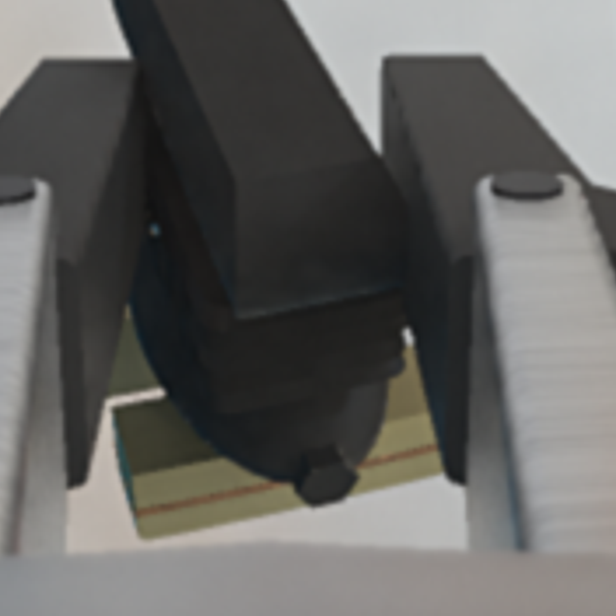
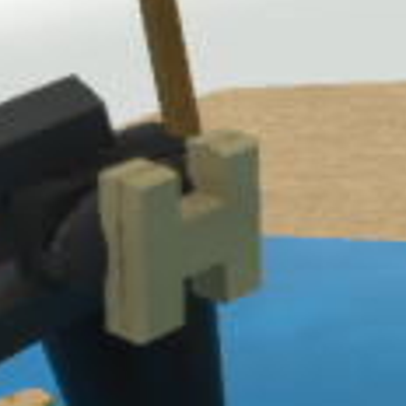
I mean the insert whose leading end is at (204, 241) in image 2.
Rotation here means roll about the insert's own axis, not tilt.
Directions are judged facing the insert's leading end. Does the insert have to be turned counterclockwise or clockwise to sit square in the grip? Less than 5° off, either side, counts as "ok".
counterclockwise
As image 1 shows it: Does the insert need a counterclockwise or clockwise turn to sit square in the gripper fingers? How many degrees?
clockwise, 16°
